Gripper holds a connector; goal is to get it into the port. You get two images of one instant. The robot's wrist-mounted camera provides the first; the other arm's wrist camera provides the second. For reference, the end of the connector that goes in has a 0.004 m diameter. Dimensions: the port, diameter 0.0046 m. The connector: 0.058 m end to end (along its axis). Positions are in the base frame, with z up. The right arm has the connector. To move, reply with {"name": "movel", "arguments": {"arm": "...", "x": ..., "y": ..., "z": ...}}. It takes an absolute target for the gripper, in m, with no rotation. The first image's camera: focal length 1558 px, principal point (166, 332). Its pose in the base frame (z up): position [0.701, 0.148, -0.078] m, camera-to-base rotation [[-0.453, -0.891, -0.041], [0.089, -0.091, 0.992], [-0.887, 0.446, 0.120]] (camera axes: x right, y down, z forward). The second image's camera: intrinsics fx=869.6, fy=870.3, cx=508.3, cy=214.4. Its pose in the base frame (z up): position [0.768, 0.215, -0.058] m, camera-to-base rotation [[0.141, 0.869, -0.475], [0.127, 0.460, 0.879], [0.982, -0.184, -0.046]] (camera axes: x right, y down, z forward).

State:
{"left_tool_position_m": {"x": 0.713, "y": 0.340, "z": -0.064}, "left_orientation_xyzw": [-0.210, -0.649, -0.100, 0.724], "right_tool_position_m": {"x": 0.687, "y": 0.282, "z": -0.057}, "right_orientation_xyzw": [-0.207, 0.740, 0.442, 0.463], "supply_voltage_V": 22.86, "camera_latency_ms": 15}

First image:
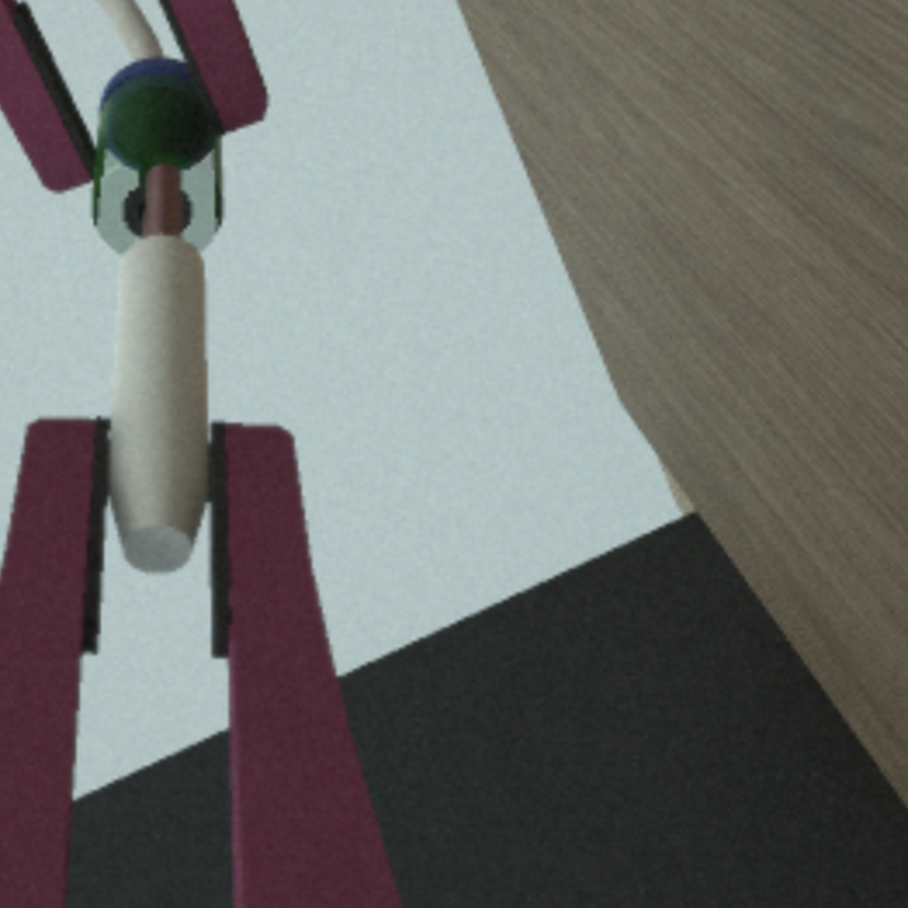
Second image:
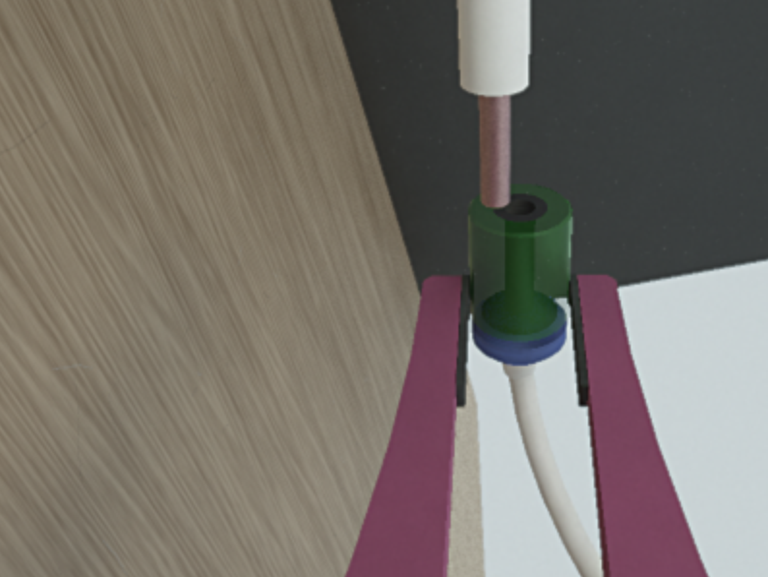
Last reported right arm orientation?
[-0.207, 0.740, 0.442, 0.463]
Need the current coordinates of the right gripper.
{"x": 0.687, "y": 0.282, "z": -0.057}
